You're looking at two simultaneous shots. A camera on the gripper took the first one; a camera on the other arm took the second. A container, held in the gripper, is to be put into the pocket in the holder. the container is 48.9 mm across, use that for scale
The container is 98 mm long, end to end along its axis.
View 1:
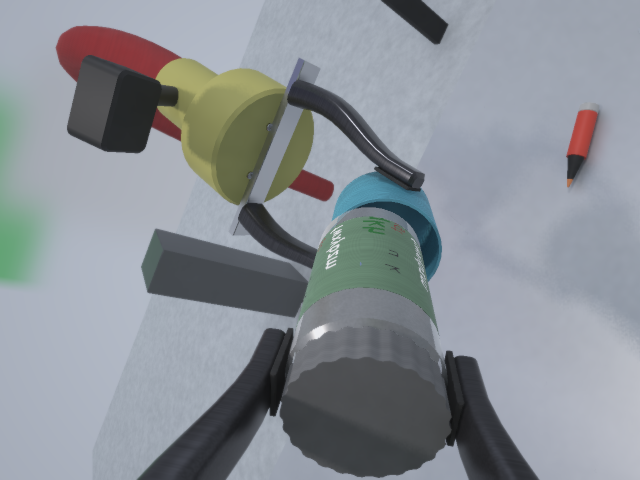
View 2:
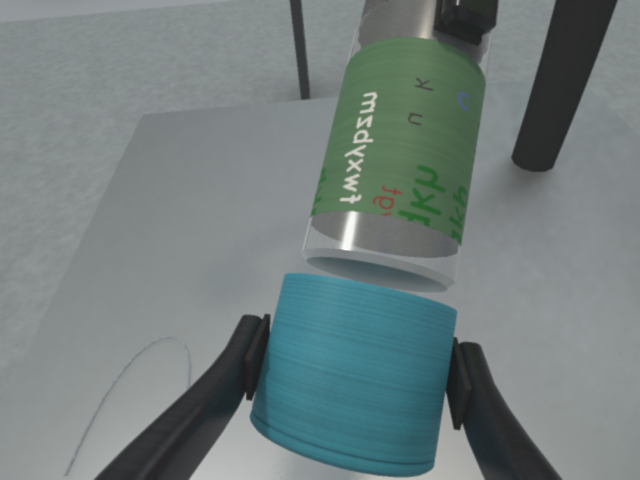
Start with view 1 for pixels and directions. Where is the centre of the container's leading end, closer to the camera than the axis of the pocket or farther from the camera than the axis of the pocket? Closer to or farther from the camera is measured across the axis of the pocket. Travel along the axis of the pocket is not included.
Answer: closer
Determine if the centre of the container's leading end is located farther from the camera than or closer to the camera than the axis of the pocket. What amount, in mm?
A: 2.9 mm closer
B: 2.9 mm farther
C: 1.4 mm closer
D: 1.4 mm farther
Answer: A
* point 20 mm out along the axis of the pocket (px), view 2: [379, 237]
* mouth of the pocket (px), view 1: [382, 252]
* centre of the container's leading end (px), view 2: [374, 276]
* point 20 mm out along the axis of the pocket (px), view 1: [383, 272]
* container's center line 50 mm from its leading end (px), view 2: [402, 135]
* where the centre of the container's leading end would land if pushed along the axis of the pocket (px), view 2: [371, 292]
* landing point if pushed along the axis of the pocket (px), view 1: [368, 247]
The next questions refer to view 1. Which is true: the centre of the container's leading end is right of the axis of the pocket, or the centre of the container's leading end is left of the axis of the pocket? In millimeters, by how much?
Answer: left, 6.9 mm
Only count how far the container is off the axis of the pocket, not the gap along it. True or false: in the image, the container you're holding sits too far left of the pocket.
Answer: True
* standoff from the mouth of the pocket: 5.5 mm
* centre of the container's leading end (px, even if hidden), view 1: [368, 252]
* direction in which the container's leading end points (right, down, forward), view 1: [0.11, -0.44, 0.89]
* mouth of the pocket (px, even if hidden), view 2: [368, 294]
